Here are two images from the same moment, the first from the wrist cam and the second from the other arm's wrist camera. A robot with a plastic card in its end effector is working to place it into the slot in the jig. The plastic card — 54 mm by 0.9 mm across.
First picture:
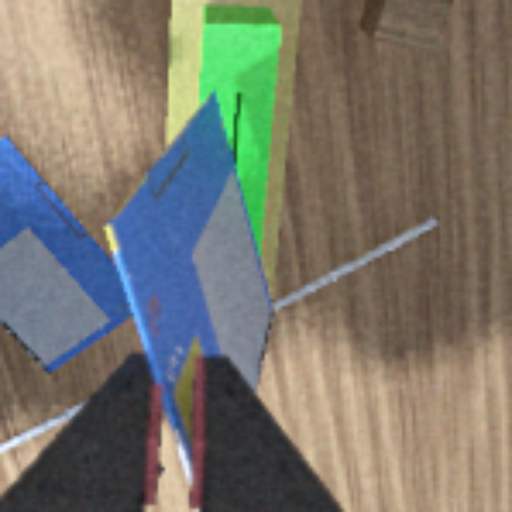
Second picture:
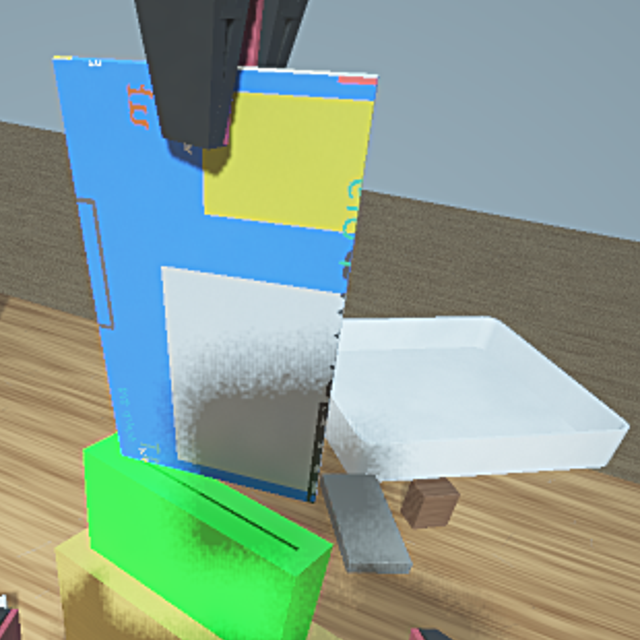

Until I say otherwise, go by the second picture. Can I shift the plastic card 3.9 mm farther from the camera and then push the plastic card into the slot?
Not yet. That move goes the wrong way. Tilt the plastic card's back end 5° right and 8° farther from the camera, pivoting on its leading end. Twist it 19° clockwise, as seen from its back end. Move the plastic card 3.9 mm closer to the camera. Then guide it straight in.
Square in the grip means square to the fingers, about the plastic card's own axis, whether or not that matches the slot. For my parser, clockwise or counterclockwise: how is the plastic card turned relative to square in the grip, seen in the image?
counterclockwise
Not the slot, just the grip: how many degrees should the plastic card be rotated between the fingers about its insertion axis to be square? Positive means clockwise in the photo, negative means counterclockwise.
19°
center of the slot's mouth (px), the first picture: [230, 210]
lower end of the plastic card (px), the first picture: [244, 207]
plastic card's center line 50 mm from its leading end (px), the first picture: [208, 298]
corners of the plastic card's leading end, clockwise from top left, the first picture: [213, 97], [217, 96], [273, 307], [269, 308]
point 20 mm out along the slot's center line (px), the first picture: [233, 241]
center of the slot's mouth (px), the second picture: [212, 500]
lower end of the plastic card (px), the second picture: [214, 478]
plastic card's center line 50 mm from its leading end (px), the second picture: [209, 291]
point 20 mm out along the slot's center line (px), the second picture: [219, 434]
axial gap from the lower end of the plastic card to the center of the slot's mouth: 4.5 mm
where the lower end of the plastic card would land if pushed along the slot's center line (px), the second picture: [212, 492]
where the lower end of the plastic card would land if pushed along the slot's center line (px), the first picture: [243, 200]
